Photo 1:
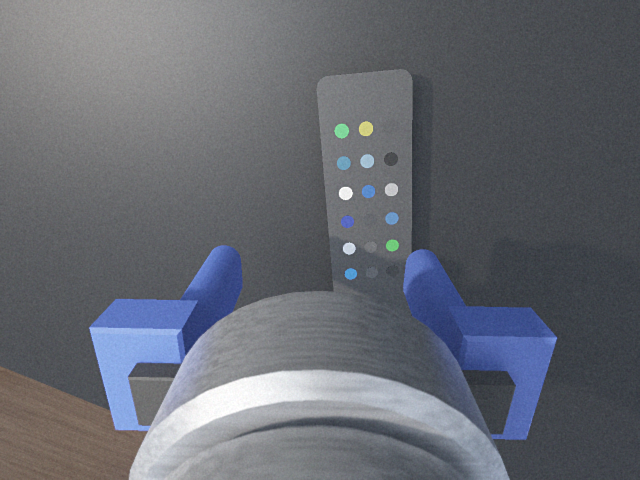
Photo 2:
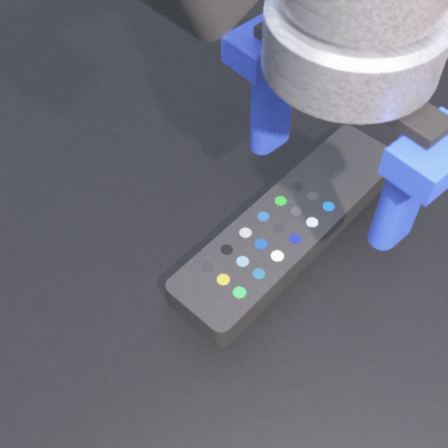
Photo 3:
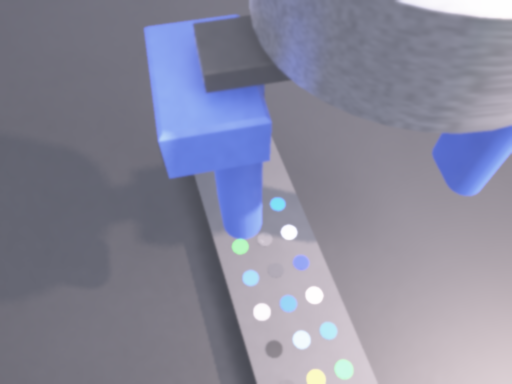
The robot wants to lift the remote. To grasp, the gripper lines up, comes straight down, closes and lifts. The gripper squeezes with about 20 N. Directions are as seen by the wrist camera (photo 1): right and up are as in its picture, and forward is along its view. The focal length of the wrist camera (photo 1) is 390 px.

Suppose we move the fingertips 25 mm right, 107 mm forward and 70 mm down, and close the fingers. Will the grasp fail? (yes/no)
yes

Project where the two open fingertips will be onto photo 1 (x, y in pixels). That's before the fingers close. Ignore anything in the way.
[310, 359] and [407, 362]

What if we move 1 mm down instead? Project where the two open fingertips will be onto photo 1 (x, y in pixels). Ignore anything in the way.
[242, 272] and [403, 276]

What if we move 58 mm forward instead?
[263, 262] and [381, 264]

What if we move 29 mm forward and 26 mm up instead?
[254, 211] and [390, 214]

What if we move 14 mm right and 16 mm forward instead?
[279, 267] and [426, 270]
